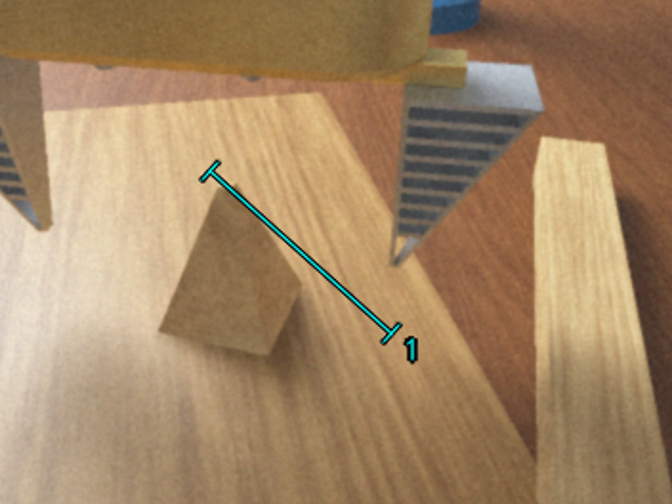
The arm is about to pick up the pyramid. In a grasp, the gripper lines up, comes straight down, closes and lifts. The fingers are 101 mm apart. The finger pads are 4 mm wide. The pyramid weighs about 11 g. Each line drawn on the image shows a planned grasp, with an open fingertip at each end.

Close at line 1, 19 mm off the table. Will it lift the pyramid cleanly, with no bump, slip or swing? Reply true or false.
false
